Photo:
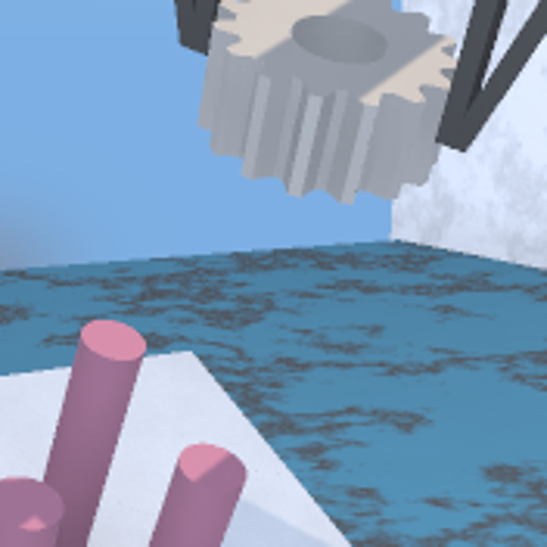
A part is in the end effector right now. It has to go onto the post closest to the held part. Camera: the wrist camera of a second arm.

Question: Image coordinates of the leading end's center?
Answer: [317, 135]
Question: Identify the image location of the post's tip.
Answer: [212, 467]
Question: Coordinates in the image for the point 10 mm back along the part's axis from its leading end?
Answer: [331, 75]
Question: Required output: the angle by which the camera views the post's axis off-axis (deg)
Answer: 52
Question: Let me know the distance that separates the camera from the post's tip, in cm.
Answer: 26.8 cm
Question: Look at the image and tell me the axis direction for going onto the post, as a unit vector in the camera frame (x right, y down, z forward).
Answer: [-0.27, 0.71, 0.65]
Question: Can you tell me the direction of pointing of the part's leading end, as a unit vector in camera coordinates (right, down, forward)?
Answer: [-0.15, 0.69, 0.71]
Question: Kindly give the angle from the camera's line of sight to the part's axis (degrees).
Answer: 62
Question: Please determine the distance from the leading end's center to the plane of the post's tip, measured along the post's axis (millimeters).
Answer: 69.2
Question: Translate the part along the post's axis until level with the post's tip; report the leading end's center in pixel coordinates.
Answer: [197, 473]
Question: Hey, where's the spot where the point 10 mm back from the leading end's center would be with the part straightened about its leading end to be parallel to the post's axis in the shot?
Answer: [339, 75]
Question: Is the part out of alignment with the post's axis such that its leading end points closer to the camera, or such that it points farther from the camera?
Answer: Farther
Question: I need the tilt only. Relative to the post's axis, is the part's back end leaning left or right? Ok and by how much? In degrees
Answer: 6° left
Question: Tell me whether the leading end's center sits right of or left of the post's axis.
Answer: Left
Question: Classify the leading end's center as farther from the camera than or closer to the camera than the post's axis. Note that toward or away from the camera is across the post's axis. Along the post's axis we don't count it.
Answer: Closer
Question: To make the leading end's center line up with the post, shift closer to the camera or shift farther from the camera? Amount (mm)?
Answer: 3.4 mm farther
